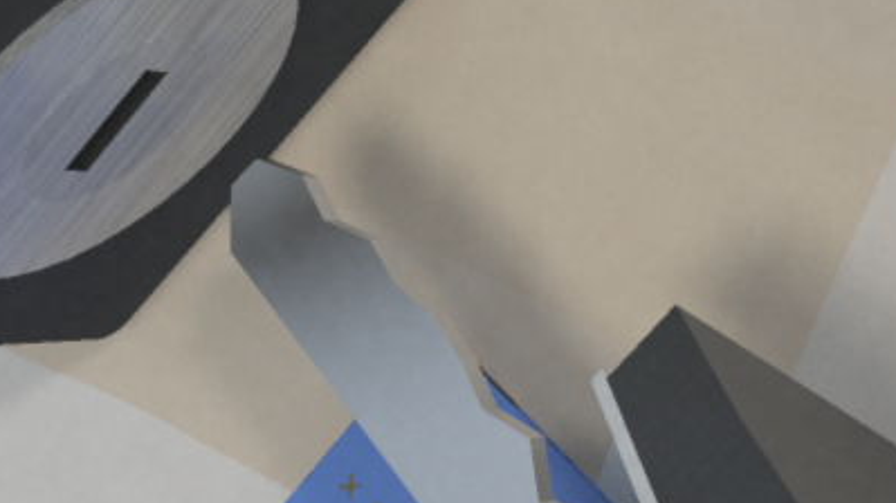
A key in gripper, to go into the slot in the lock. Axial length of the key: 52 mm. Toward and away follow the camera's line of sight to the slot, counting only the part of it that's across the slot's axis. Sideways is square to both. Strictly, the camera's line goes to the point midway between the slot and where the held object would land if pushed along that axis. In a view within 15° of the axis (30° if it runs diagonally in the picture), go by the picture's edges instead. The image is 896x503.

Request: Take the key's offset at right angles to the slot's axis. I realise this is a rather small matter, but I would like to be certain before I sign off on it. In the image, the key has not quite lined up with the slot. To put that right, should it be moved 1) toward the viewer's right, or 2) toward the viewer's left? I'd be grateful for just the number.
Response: 2
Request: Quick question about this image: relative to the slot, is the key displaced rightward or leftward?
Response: It's displaced rightward.
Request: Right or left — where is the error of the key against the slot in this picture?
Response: Right
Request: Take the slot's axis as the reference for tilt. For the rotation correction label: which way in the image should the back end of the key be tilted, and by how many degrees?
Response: Right, 3°
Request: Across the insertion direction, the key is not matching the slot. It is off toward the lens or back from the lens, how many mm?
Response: Back from the lens, 5 mm.
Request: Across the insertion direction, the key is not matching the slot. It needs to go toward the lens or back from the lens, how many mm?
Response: Toward the lens, 5 mm.
